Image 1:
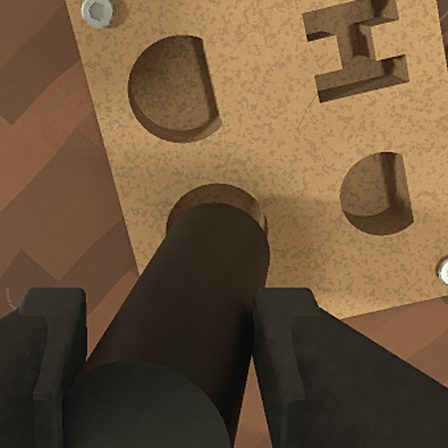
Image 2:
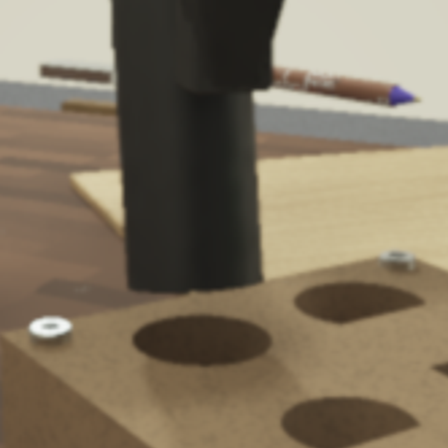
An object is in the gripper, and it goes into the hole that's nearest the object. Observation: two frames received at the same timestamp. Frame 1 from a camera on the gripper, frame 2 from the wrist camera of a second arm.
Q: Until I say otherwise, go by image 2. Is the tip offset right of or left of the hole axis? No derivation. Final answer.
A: Left

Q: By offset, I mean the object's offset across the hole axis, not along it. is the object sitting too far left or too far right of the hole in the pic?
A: too far left
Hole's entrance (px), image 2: (202, 339)
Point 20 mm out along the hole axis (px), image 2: (203, 206)
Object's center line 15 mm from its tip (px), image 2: (189, 179)
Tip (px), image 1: (217, 252)
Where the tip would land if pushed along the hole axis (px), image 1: (214, 237)
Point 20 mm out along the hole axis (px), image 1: (224, 273)
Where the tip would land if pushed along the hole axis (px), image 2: (195, 338)
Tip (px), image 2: (195, 284)
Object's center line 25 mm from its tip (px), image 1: (193, 312)
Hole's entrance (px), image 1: (216, 232)
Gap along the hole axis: 0.0084 m
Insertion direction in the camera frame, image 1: [0.00, -0.21, 0.98]

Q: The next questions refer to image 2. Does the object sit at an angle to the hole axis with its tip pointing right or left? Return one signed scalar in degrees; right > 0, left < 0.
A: 4

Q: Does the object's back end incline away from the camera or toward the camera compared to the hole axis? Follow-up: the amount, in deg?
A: Away, 12°

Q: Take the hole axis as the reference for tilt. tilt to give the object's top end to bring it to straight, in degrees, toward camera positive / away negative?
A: +12°
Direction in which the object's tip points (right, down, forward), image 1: [0.21, -0.20, 0.96]
